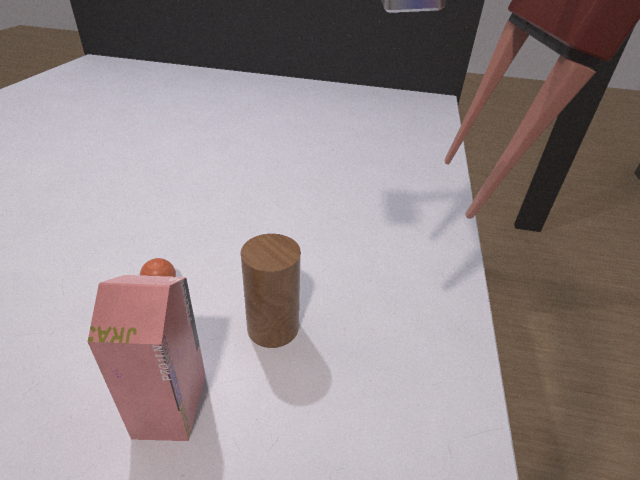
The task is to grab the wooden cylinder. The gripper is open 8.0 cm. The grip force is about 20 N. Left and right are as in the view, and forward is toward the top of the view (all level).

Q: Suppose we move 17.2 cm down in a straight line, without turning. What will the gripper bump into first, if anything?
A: Nothing
